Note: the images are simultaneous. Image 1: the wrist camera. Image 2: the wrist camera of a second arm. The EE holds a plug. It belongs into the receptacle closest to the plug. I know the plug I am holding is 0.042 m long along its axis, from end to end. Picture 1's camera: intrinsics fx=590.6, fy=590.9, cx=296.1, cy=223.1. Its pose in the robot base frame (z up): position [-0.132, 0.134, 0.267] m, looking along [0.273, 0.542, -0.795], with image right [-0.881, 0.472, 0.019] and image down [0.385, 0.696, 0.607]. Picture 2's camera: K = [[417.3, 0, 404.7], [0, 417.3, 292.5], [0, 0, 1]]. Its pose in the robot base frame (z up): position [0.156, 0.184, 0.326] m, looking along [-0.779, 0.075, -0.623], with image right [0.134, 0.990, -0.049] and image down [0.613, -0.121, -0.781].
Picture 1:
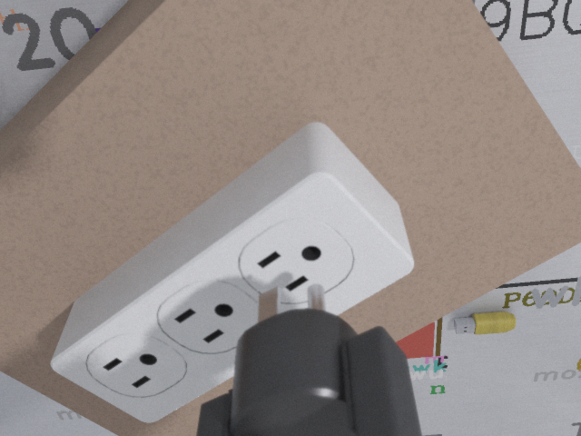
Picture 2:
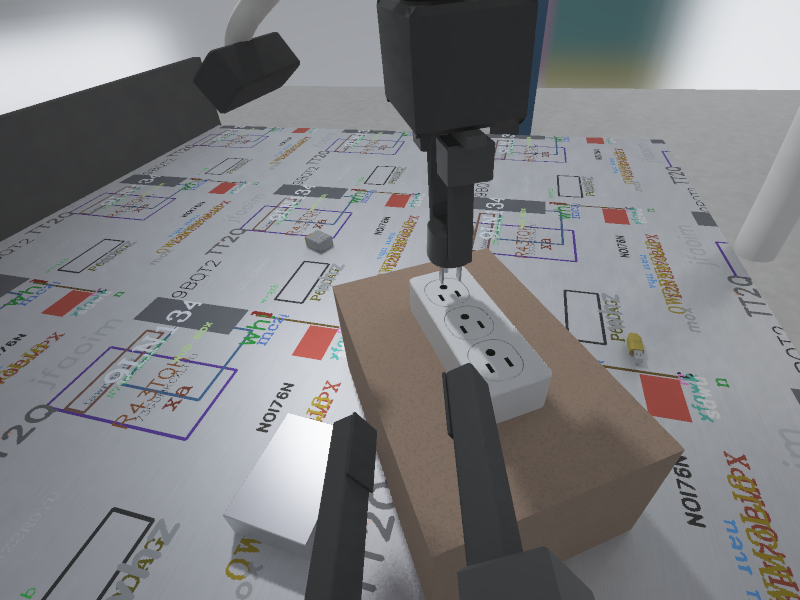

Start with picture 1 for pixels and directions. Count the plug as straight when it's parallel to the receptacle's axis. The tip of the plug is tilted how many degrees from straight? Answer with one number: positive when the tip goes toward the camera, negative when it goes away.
+2°
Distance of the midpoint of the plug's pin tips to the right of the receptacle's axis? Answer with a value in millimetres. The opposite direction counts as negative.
0
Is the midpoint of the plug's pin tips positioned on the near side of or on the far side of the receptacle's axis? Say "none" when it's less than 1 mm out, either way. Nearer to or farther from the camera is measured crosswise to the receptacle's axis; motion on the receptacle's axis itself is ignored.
none
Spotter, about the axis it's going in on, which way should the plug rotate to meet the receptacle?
Counterclockwise
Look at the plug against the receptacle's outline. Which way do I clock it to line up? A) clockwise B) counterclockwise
B
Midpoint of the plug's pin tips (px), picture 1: (297, 297)
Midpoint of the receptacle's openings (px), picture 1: (296, 263)
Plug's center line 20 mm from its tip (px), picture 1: (299, 354)
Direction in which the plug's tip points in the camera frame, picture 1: [-0.02, -0.63, 0.77]
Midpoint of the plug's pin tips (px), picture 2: (447, 276)
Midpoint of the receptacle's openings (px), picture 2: (446, 291)
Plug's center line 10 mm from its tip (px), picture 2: (448, 265)
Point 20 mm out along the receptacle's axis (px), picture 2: (447, 269)
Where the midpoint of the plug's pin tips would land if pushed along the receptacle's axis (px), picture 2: (447, 291)
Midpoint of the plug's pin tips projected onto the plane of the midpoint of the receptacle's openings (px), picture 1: (296, 264)
